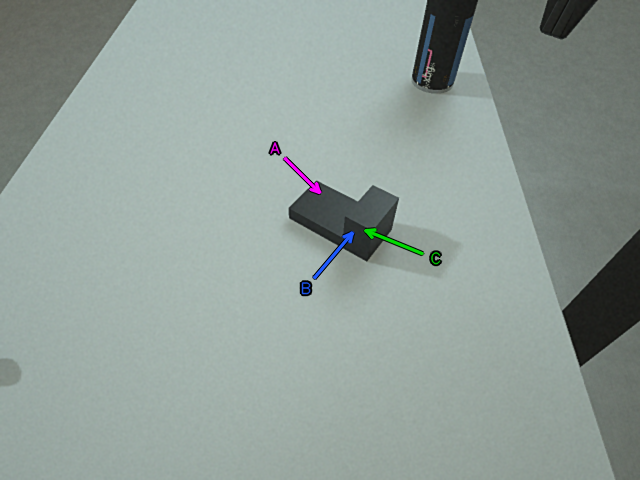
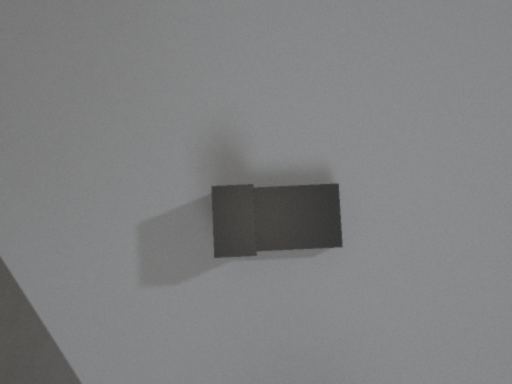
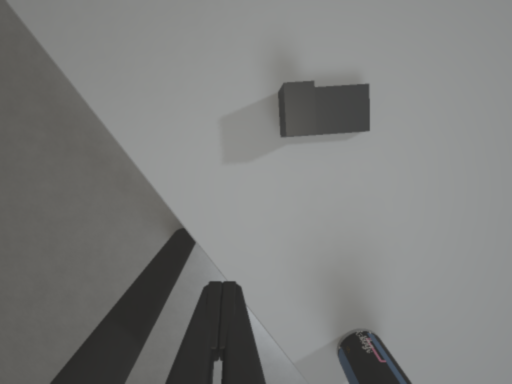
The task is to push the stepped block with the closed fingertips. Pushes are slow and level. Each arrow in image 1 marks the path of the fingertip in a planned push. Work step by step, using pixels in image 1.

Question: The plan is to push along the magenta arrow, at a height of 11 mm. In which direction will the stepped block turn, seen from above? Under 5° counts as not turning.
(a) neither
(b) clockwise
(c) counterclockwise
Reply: Center of mass: (351, 218)
Path: (285, 158) to (319, 192)
Looking along the push, its line passes 1 mm right of the center of mass.
That leaves almost no lever to turn it.
Answer: a
